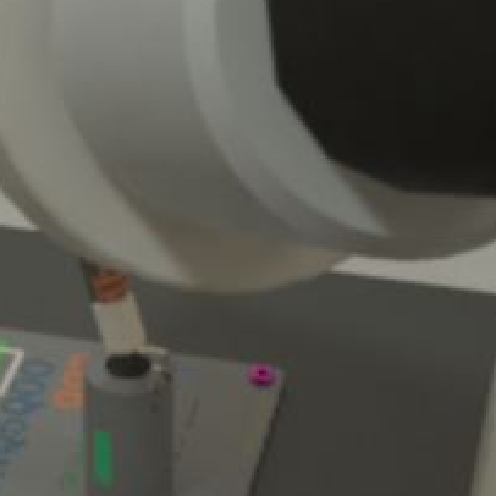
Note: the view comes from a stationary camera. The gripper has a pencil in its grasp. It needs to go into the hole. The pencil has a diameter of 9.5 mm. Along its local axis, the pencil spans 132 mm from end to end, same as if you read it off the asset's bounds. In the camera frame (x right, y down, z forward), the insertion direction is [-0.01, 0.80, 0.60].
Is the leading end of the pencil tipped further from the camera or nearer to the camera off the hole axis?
nearer

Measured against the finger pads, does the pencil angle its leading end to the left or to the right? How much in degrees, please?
right, 10°

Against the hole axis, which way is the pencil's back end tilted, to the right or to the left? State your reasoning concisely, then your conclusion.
Leading end at [127, 348]
10 mm back along its center line: [115, 308]
If it were straight, that would be at [127, 312]
The difference has a component of 12.0 px to the left
At about 4.42 px/mm, that's 12.0 / 4.42 = 2.7 mm
Its back end leans asin(2.7 / 10) = 16° that way, so its leading end points to the right
=> left

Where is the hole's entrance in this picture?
[128, 365]

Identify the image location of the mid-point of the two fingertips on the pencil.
[31, 51]

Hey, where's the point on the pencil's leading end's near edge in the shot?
[125, 354]

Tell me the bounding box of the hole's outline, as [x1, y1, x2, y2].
[104, 351, 152, 379]

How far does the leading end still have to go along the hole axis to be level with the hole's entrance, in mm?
3.2 mm
